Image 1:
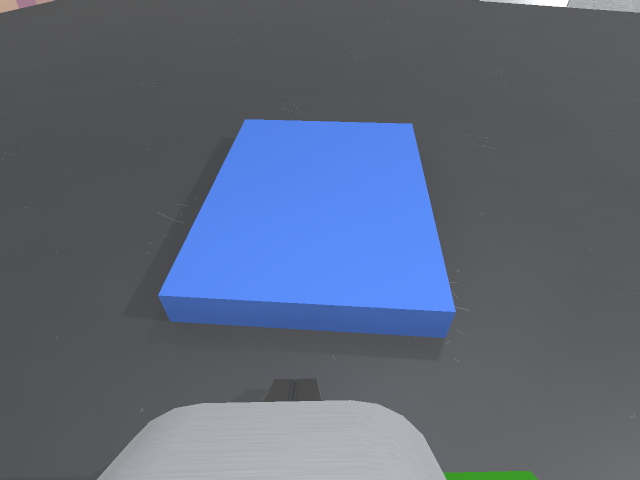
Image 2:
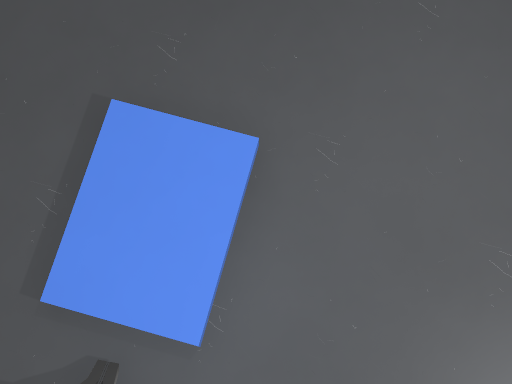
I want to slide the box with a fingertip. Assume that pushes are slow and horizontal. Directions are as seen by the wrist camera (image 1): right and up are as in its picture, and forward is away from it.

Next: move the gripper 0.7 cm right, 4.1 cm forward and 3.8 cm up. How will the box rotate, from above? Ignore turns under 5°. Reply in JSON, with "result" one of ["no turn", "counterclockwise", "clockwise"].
{"result": "no turn"}

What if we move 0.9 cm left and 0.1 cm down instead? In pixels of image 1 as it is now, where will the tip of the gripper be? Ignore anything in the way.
[274, 395]

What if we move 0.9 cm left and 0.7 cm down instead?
[273, 410]
